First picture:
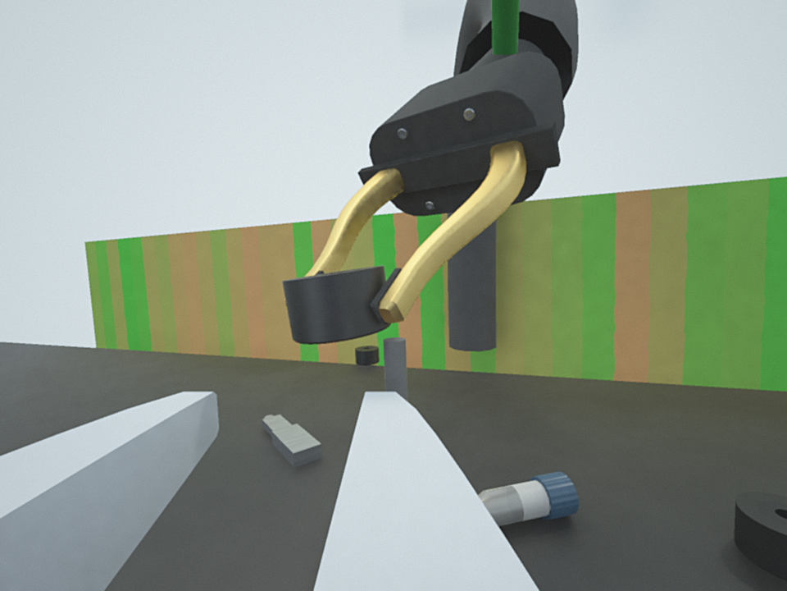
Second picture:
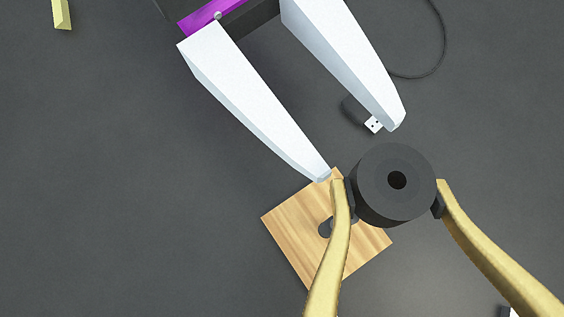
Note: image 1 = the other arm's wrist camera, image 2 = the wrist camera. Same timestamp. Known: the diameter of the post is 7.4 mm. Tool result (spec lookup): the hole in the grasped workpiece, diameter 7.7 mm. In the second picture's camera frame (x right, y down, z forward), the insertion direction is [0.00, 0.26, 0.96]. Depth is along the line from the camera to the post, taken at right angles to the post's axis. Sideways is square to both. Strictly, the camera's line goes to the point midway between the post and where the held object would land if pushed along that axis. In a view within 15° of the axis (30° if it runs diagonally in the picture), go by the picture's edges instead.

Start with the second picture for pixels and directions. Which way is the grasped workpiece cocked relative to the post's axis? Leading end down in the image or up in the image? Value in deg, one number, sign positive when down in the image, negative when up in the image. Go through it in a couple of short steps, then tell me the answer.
Leading end at (380, 192)
10 mm back along its center line: (388, 186)
If it were straight, that would be at (387, 188)
The difference has a component of 0.8 px up in the image
At about 2.46 px/mm, that's 0.8 / 2.46 = 0.3 mm
Its back end leans asin(0.3 / 10) = 2° that way, so its leading end points down in the image
Answer: +2
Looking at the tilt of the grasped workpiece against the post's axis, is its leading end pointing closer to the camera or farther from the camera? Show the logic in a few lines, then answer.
If it were straight, the grasped workpiece would be seen about 18° from end-on
It's seen about 24° from end-on
Its back end leans 24 - 18 = 6° farther from the camera, so its leading end points closer to the camera
Answer: Closer
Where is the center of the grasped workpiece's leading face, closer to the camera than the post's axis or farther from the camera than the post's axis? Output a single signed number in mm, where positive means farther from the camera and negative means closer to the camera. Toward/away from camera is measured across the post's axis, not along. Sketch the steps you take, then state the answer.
The second picture: leading end at (380, 192), post at (351, 215)
The first picture: leading end at (343, 331), post at (394, 339)
Let g be the gap along the axis, d the offset away from the second picture's camera, and s the offset downward in the second picture
s ≈ -2.4 mm
In the second picture it looks 16.4 mm out along the axis: 0.22 g + 0.98 d + 0.03 s = 16.4
In the first picture it looks 3.2 mm out along the axis: 0.98 g + 0.02 d + 0.2 s = 3.2
Solving: g = 3.4 mm, d = 16.0 mm
Answer: +16.0
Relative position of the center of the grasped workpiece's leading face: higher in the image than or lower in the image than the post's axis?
Higher
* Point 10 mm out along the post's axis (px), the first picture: (393, 309)
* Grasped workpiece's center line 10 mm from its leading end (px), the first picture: (338, 301)
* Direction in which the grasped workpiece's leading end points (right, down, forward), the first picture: [0.15, 0.98, 0.10]
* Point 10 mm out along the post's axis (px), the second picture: (356, 213)
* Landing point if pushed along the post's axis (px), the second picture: (378, 193)
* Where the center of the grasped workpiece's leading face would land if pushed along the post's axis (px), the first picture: (344, 342)
